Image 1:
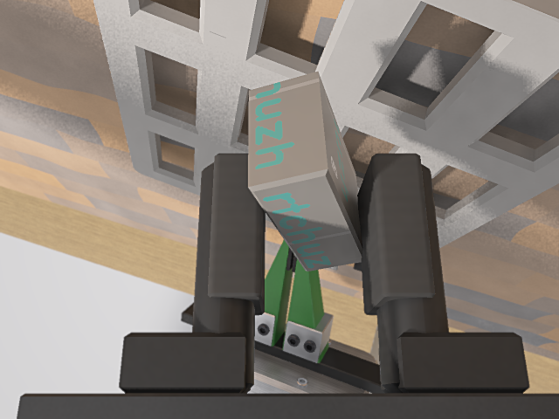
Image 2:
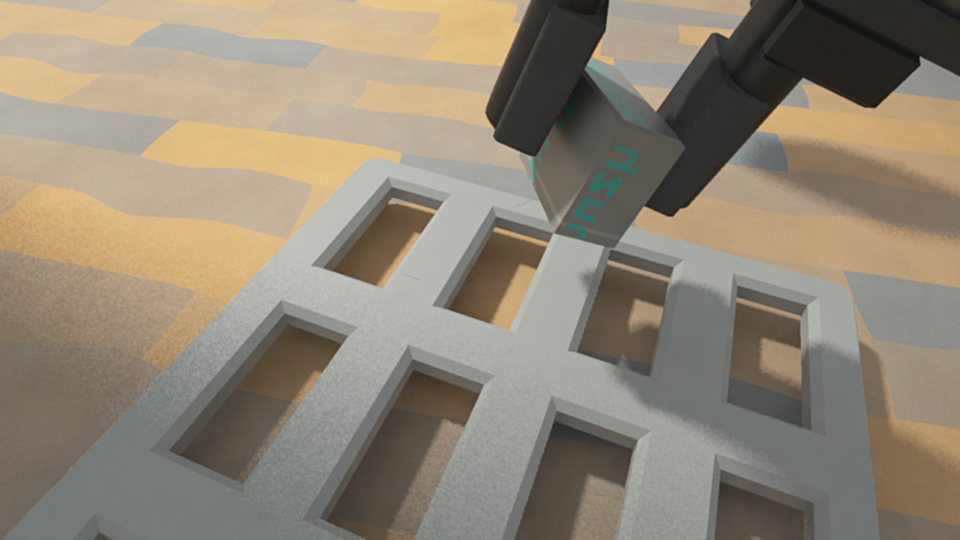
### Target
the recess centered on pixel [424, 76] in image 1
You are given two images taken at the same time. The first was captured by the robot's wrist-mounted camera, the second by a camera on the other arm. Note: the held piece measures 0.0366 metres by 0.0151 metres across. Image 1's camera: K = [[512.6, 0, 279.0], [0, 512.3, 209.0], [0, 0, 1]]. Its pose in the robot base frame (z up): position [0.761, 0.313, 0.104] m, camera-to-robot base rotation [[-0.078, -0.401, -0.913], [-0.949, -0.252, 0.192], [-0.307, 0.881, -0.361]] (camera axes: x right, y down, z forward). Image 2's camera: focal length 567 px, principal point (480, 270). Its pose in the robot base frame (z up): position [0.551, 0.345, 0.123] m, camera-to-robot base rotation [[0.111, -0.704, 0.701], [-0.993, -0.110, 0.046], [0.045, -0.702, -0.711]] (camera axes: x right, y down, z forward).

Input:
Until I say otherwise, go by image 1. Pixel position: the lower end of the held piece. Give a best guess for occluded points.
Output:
(307, 134)

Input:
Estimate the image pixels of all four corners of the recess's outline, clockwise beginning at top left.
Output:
(425, 10), (500, 40), (423, 125), (366, 103)

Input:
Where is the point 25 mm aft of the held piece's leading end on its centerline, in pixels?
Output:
(314, 224)

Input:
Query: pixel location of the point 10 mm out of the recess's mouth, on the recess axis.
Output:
(415, 107)

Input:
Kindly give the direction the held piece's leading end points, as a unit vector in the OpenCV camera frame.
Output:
[-0.03, -0.84, 0.55]

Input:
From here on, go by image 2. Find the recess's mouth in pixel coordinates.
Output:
(630, 301)

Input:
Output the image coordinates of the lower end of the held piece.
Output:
(558, 193)

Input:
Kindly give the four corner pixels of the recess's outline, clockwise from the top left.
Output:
(612, 244), (676, 262), (653, 372), (577, 347)

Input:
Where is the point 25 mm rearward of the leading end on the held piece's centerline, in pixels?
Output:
(616, 96)

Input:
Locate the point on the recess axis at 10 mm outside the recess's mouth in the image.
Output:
(640, 274)

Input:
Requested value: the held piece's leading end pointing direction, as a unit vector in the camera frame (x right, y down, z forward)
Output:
[-0.40, 0.73, 0.56]

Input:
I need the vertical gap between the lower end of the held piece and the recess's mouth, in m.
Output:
0.0276 m

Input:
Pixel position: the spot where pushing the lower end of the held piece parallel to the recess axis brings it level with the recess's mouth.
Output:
(543, 276)

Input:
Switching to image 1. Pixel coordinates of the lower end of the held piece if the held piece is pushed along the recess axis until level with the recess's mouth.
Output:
(338, 44)

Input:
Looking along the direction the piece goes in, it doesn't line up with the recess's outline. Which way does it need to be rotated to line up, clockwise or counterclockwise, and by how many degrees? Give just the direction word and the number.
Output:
clockwise 31

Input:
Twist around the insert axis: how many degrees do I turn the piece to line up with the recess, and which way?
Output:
31°, clockwise

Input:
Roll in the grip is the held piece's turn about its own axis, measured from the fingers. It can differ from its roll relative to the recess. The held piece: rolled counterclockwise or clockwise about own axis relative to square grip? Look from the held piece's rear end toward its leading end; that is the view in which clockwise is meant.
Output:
Counterclockwise

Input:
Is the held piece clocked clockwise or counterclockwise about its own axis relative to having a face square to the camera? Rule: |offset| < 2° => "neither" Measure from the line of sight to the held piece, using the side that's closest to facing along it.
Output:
Counterclockwise

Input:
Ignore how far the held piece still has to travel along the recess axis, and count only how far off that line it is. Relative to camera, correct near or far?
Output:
Far

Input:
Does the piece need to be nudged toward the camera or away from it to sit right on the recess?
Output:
Away from it

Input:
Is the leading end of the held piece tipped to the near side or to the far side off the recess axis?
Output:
Far side

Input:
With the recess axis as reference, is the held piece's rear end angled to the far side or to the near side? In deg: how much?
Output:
Near side, 12°

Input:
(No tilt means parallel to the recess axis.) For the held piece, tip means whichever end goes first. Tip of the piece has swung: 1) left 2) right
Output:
1

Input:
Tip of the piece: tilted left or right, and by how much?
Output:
Left by 19°

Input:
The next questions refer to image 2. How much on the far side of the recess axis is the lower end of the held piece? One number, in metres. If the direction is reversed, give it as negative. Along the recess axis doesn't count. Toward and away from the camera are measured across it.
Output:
0.0008
